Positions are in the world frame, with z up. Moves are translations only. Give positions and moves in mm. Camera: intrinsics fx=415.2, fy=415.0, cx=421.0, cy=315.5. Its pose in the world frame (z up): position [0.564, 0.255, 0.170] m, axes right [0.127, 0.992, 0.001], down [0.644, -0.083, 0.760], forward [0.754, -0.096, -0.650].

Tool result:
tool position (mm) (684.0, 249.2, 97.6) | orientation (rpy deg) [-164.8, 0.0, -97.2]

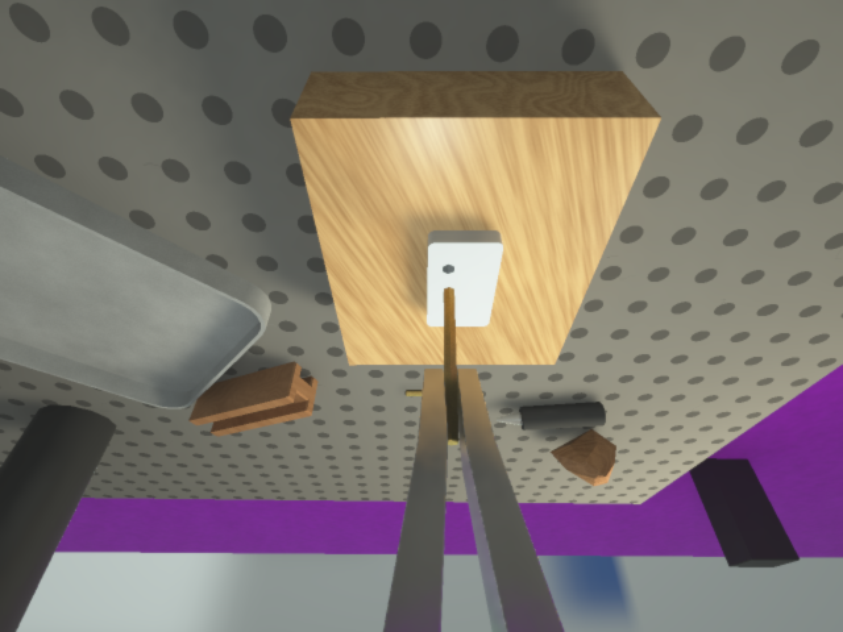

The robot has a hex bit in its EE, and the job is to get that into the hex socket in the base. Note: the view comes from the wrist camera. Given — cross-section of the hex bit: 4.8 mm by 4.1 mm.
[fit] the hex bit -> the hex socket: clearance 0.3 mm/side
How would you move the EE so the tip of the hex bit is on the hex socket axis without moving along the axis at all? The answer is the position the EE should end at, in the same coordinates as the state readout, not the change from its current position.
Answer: (684.8, 249.5, 97.6)
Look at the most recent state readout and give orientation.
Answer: [-164.8, 0.0, -97.2]
